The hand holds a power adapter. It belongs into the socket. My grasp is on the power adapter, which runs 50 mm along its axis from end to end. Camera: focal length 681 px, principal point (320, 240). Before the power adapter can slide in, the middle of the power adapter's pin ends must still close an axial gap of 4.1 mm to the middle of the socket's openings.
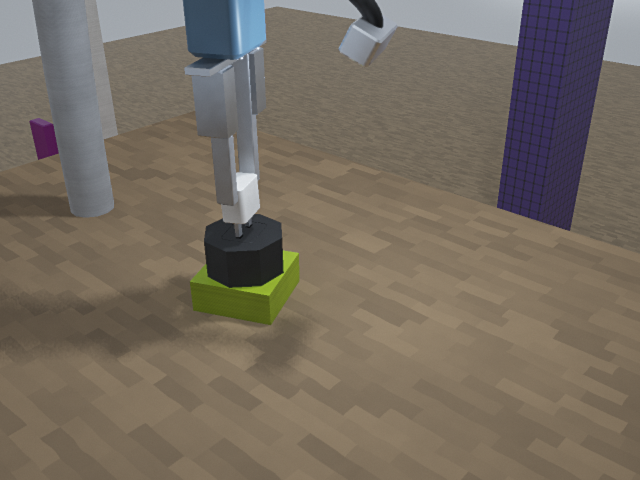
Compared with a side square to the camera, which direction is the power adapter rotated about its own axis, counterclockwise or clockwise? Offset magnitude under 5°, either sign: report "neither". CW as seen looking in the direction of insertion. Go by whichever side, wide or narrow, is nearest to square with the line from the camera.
Clockwise

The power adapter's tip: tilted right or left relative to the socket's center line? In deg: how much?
2° right

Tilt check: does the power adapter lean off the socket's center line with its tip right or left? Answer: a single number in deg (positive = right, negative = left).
2

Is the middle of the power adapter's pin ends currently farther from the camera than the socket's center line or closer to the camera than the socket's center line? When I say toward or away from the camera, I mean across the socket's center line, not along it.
Closer

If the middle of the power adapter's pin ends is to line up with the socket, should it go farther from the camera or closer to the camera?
Farther

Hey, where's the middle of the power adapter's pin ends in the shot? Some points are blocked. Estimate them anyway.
(243, 230)

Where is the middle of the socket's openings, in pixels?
(244, 231)

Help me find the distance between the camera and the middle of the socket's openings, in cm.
64.9 cm

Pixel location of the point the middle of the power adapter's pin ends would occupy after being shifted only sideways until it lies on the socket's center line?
(243, 227)

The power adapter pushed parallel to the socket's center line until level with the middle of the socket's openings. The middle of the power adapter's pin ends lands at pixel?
(244, 234)
